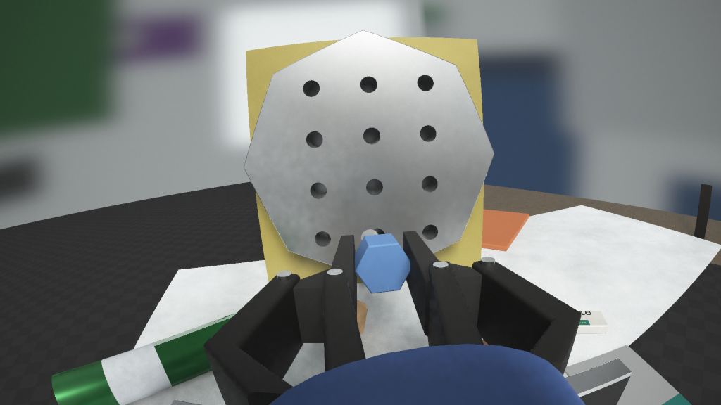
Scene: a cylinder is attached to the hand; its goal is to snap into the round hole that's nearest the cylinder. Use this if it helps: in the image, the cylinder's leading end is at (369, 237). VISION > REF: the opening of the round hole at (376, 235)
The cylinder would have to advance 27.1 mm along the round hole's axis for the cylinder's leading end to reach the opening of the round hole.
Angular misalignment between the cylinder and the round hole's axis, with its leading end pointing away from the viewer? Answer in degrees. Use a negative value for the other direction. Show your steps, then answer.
Leading end at (369, 237)
30 mm back along its center line: (378, 256)
If it were straight, that would be at (372, 260)
The difference has a component of 2.8 px toward the viewer
At about 2.21 px/mm, that's 2.8 / 2.21 = 1.3 mm
Its rear end leans asin(1.3 / 30) = 2° that way, so its leading end points away from the viewer
Final answer: 2
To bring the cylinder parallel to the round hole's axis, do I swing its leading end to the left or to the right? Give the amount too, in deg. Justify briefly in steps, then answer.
Leading end at (369, 237)
30 mm back along its center line: (378, 256)
If it were straight, that would be at (372, 260)
The difference has a component of 6.6 px to the right
At about 2.41 px/mm, that's 6.6 / 2.41 = 2.7 mm
Its rear end leans asin(2.7 / 30) = 5° that way, so its leading end points to the left
Final answer: 5° right
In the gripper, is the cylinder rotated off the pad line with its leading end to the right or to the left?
Left
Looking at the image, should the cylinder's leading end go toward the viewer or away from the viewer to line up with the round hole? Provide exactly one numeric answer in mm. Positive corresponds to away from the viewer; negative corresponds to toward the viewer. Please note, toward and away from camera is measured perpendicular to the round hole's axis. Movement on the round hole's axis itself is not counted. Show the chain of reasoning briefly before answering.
Leading end at (369, 237), round hole at (376, 235)
Gap along the axis ≈ 27.1 mm
Pushed straight in, it lands at (367, 223)
Its miss has a component of 14.3 px toward the viewer
Scale that way ≈ 1.62 px/mm
Offset = 14.3 / 1.62 = 8.8 mm
Final answer: 8.8
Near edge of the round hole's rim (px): (375, 228)
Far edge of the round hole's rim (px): (378, 243)
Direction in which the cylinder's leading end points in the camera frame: [-0.10, -0.15, 0.98]
